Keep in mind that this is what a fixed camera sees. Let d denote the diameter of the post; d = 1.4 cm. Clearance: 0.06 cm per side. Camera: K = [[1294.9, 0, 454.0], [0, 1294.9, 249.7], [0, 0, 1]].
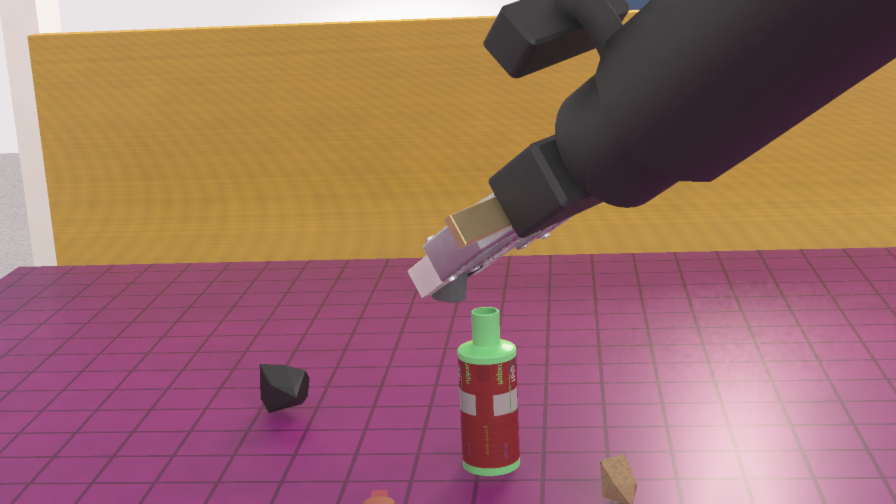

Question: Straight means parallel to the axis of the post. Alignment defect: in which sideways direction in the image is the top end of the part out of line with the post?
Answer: Right
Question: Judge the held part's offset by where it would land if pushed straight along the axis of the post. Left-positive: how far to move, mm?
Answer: -18 mm
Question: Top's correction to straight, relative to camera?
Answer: 4.9° toward the camera.
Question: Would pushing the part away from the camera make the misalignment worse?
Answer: Yes
